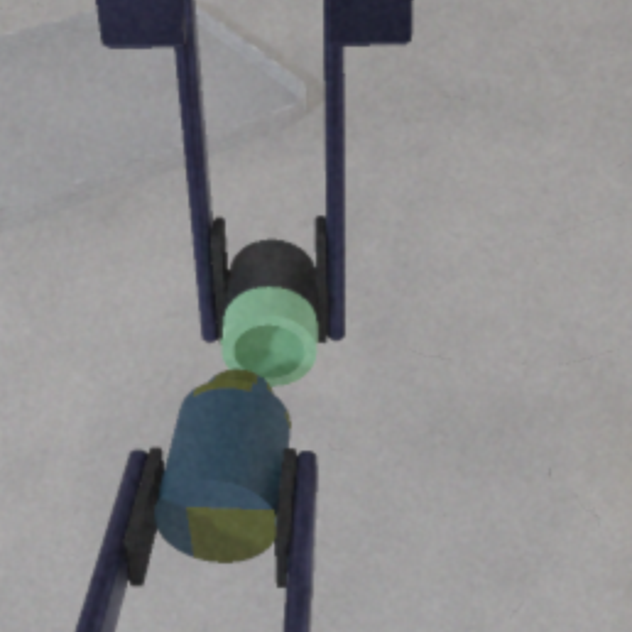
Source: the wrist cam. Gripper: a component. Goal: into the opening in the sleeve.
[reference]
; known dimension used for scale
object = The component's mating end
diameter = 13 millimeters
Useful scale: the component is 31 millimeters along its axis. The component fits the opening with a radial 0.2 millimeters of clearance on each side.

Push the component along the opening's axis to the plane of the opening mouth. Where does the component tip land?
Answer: (242, 362)
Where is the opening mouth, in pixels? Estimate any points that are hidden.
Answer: (269, 352)
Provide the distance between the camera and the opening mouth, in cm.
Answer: 19.5 cm
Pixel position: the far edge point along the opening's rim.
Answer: (267, 378)
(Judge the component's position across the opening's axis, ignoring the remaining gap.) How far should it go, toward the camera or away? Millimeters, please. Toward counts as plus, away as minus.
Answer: +3 mm
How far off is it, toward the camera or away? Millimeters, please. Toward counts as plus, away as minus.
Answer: -3 mm
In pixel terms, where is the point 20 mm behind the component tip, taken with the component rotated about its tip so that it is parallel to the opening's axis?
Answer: (233, 476)
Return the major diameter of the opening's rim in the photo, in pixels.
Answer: 71
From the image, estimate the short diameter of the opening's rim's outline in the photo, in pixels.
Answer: 53
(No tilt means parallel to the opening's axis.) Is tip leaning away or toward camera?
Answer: away
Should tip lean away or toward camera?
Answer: toward
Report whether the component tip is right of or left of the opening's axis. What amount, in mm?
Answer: 5 mm left
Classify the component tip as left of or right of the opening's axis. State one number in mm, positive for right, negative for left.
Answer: -5
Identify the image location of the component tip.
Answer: (239, 394)
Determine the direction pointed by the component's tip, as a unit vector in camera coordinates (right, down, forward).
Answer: [0.05, -0.66, 0.75]
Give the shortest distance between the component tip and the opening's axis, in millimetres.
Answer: 6
